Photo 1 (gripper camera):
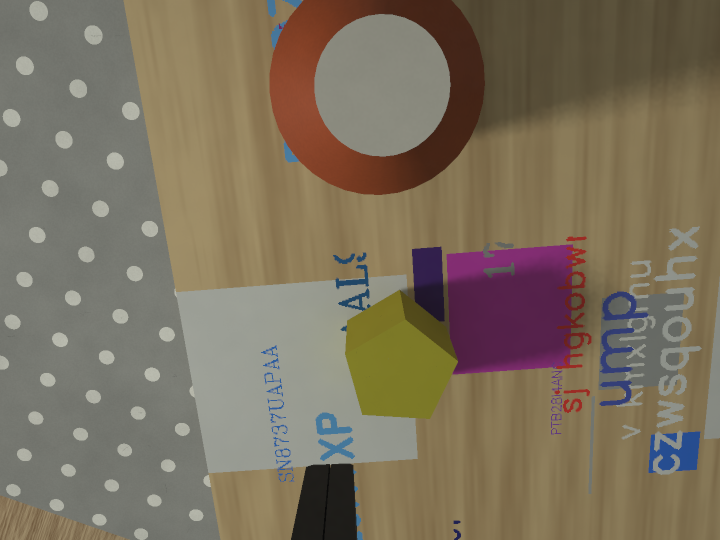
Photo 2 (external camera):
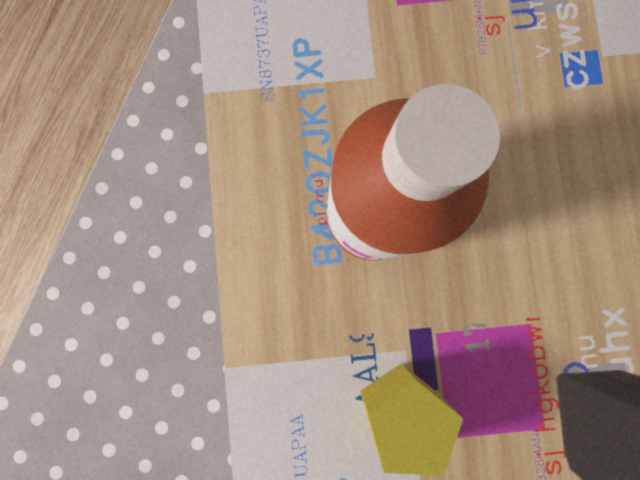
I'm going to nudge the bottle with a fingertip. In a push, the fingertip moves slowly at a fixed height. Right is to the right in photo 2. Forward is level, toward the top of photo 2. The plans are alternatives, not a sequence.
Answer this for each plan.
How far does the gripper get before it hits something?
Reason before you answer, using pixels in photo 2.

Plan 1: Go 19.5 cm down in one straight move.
Path of the gripper's tip: [583, 412] to [364, 295]
Height above the table: 20.5 cm to 0.9 cm
After 12.8 cm, the body of the gripper hits the bottle at [442, 85].
Answer: About 12.8 cm

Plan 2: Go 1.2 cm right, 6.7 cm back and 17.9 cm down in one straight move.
Path of the gripper's tip: [583, 412] to [391, 423]
Height above the table: 20.5 cm to 2.6 cm
After 17.8 cm, a finger hits the pentagonal block at [394, 430].
Answer: About 17.8 cm

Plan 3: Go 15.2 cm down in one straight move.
Path of the gripper's tip: [583, 412] to [374, 301]
Height above the table: 20.5 cm to 5.3 cm
After 12.8 cm, the body of the gripper hits the bottle at [442, 85].
Answer: About 12.8 cm
